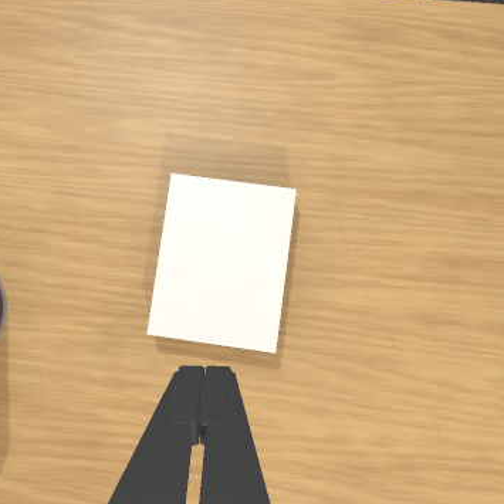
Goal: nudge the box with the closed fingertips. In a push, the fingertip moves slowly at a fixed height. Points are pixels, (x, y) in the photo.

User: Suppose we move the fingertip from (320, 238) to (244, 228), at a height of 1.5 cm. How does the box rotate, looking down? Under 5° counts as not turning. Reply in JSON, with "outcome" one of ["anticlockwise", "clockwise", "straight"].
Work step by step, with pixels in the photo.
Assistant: In the photo, it goes mostly left.
The center of mass is at (222, 262).
The push's line passes above the center of mass.
Pushing left, above the center of mass, turns it counterclockwise.
Answer: {"outcome": "anticlockwise"}
